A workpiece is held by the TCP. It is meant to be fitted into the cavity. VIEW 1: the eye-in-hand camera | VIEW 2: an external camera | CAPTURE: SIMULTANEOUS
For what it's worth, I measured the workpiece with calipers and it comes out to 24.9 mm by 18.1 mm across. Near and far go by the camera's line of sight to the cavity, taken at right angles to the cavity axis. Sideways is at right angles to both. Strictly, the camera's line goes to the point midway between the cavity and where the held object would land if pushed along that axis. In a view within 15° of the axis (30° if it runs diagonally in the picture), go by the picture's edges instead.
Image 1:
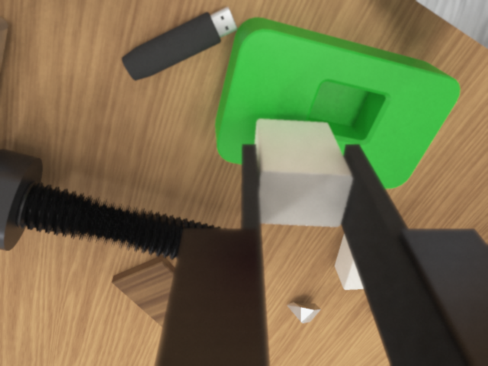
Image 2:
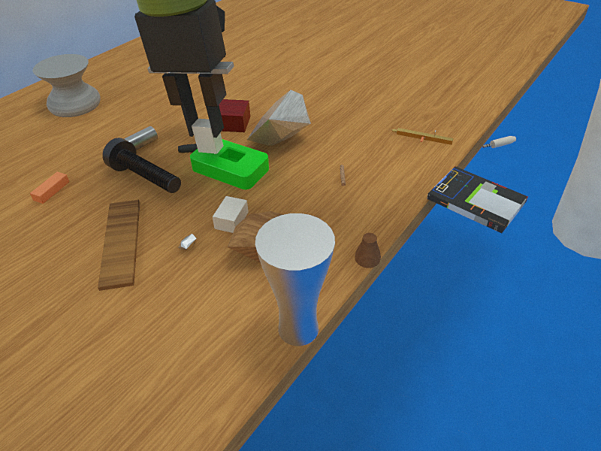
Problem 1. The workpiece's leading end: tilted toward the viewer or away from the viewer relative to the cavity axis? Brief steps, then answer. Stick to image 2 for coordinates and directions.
If it were straight, the workpiece would be seen about 56° from end-on
It's seen about 60° from end-on
Its rear end leans 60 - 56 = 4° away from the viewer, so its leading end points toward the viewer
=> toward

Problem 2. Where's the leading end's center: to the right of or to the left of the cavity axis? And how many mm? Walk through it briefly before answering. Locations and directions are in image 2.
Leading end at (211,148), cavity at (232,154)
Gap along the axis ≈ 8.8 mm
Pushed straight in, it lands at (212,155)
Its miss has a component of 19.8 px to the left
Scale that way ≈ 0.85 px/mm
Offset = 19.8 / 0.85 = 23.3 mm
=> left, 23.3 mm

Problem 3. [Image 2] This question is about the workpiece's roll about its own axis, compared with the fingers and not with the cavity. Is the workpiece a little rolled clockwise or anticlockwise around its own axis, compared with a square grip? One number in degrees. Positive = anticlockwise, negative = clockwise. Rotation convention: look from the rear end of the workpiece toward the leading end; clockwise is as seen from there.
-3

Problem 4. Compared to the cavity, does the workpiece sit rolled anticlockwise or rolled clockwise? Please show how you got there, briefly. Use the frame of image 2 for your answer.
Across its leading end, its midline runs from (201,148) to (220,149)
Matched to the cavity, that would run from (202,146) to (219,150)
So it's rolled about 11° anticlockwise
=> anticlockwise

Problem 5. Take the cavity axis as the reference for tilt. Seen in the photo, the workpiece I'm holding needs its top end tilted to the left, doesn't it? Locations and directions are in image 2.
No

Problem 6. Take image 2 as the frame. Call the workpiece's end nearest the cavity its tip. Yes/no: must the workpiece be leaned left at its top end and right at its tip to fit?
no

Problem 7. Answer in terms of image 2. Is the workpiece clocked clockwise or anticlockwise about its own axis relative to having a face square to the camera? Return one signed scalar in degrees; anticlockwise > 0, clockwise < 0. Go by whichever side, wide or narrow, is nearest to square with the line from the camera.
-34
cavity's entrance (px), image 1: (346,114)
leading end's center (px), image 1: (289,144)
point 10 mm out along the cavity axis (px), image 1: (355,126)
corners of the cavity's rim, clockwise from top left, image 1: (323,81), (389,97), (366,142), (304,130)
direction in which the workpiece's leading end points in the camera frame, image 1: [0.00, -0.55, 0.83]
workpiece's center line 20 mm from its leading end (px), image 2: (207,133)
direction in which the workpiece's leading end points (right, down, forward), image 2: [0.10, 0.76, 0.64]
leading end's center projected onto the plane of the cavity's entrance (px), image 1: (284,132)

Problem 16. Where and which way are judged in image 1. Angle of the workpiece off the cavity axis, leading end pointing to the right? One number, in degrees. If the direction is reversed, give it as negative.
4

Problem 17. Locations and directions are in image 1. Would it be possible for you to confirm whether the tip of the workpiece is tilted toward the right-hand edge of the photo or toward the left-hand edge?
It is tilted toward the right-hand edge.
